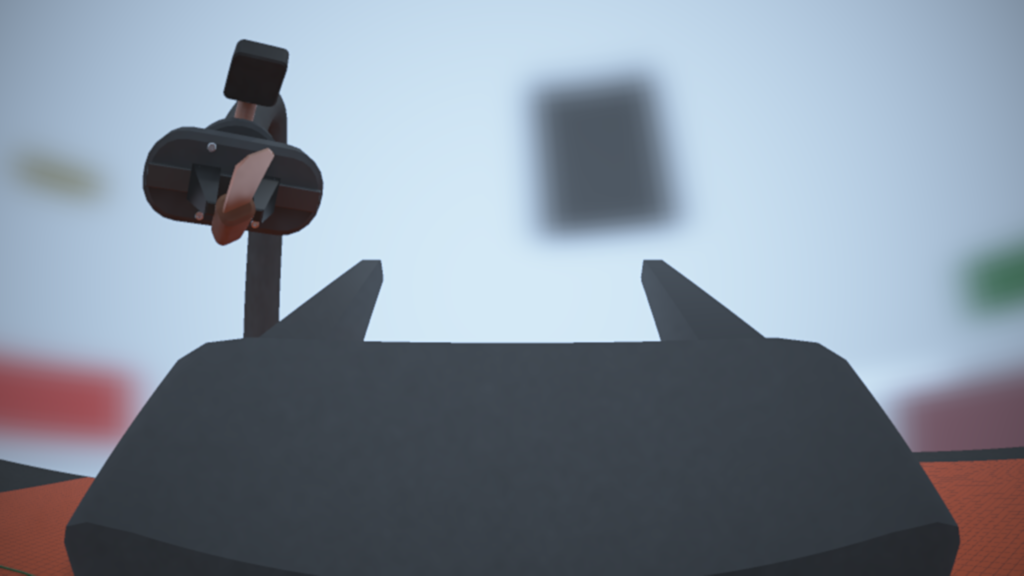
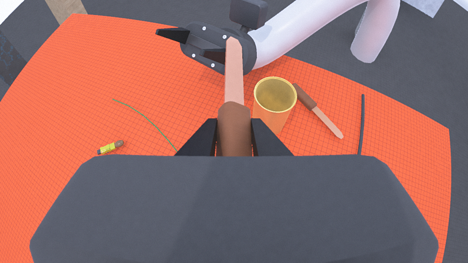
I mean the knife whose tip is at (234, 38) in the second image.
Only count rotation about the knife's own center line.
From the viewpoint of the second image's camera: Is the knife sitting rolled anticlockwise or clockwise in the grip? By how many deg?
Clockwise, 31°

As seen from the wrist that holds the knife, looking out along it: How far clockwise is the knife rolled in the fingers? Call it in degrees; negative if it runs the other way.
31

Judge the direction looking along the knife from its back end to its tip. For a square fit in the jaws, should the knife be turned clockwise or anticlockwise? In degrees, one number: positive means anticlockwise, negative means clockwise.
31
